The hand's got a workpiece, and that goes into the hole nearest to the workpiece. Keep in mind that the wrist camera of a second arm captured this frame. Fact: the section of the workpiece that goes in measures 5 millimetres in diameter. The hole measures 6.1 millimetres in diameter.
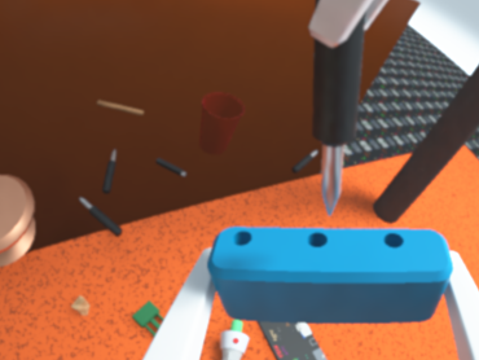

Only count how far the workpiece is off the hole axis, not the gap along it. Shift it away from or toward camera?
Away
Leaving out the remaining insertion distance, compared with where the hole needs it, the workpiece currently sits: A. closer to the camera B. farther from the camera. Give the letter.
A
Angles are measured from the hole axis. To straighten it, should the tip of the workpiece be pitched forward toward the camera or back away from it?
The tip should be pitched back away from the camera.
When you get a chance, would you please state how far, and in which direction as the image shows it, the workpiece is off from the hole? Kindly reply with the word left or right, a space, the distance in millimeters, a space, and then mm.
right 3.5 mm
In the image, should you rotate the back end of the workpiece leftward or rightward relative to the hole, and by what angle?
Leftward, 2.0°
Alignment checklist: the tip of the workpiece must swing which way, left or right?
right
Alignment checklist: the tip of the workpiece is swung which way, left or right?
left
